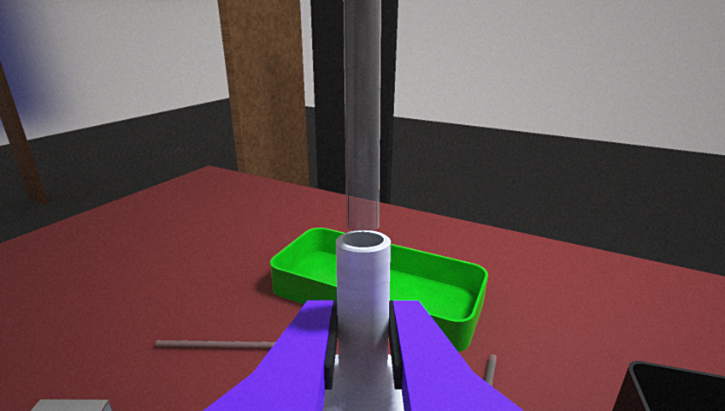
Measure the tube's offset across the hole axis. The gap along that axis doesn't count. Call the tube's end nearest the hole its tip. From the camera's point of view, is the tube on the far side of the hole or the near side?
The far side
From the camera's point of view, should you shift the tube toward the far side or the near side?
The near side
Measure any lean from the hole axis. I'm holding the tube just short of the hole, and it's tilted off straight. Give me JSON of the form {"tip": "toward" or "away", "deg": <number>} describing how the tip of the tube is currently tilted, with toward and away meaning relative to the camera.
{"tip": "toward", "deg": 3}
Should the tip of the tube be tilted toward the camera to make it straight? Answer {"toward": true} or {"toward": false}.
{"toward": false}
